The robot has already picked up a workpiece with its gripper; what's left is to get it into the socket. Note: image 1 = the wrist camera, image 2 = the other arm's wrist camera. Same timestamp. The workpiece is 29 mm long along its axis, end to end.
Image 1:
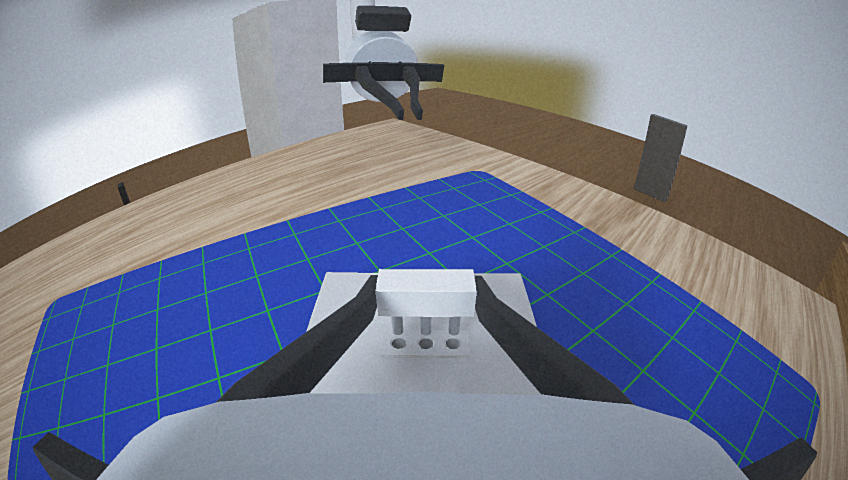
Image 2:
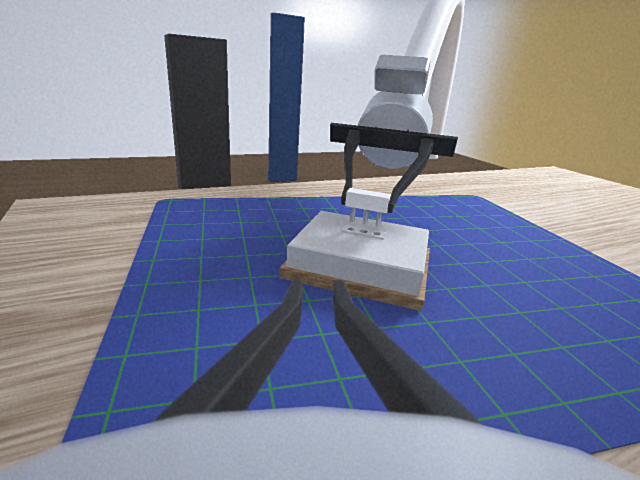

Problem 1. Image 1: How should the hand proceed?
It's lined up and straight, so guide it straight in.
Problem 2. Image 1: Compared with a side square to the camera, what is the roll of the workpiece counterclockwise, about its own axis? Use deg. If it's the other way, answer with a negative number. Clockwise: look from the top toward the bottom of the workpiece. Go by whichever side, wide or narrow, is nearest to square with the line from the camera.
0
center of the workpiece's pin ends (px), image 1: (425, 331)
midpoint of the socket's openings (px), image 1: (425, 342)
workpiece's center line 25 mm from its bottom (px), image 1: (426, 287)
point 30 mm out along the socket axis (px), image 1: (426, 292)
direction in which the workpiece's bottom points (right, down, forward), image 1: [0.00, 0.84, 0.55]
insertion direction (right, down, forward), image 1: [0.00, 0.83, 0.55]
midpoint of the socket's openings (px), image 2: (363, 231)
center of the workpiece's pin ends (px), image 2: (364, 223)
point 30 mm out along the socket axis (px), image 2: (368, 199)
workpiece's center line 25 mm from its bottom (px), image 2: (368, 197)
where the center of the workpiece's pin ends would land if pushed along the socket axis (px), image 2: (363, 231)
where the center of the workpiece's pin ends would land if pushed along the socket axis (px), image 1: (425, 342)
